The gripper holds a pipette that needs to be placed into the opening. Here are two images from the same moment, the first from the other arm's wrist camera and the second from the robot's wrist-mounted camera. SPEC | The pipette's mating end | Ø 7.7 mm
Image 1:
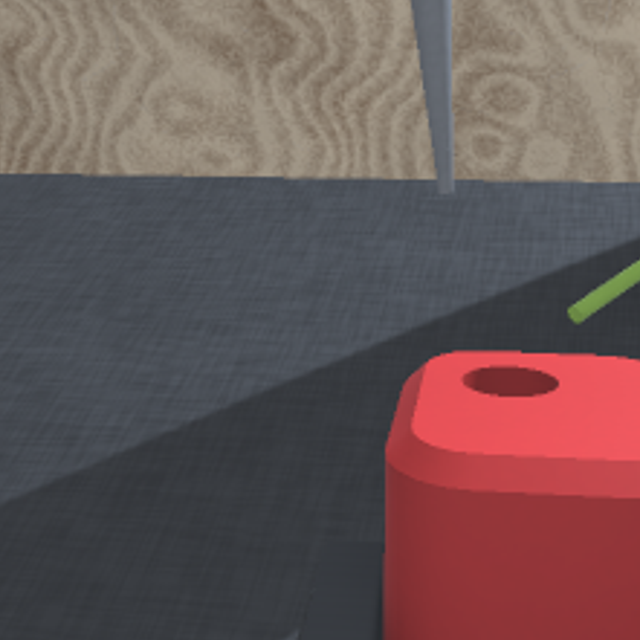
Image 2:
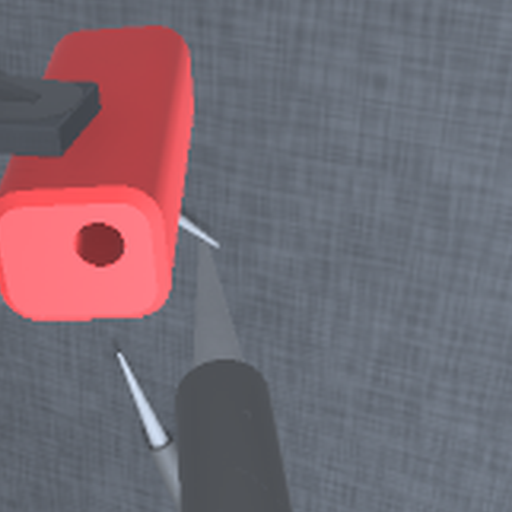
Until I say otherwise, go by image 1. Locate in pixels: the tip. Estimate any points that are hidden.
(446, 193)
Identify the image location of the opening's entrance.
(509, 381)
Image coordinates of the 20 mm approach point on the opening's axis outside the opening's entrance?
(520, 160)
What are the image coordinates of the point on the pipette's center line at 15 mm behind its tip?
(434, 45)
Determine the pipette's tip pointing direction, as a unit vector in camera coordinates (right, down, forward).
[0.09, 0.97, 0.20]
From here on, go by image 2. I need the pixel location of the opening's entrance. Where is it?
(99, 244)
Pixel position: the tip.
(203, 245)
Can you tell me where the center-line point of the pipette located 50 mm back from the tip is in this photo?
(224, 414)
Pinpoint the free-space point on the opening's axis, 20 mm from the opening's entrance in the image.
(84, 309)
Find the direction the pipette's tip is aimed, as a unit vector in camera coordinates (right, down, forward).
[0.01, -0.50, 0.86]
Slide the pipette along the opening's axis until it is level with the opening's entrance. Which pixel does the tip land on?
(208, 202)
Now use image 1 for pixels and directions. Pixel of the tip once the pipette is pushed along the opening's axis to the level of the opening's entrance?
(442, 322)
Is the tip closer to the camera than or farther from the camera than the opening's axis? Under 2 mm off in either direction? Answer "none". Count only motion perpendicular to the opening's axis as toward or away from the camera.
Farther
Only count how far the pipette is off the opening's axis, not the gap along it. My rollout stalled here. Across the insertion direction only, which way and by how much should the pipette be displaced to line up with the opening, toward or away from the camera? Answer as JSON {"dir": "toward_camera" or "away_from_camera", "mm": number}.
{"dir": "toward_camera", "mm": 19.5}
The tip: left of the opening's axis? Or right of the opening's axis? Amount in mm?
Left, 6.9 mm
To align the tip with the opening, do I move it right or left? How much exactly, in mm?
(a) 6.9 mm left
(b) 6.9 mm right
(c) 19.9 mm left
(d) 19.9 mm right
b
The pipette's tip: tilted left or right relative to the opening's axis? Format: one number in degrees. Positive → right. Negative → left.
6
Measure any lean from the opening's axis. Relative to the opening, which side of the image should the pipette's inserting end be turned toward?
Left
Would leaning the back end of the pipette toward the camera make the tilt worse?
No
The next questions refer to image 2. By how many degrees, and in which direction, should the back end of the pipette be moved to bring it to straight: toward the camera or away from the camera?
8°, away from the camera
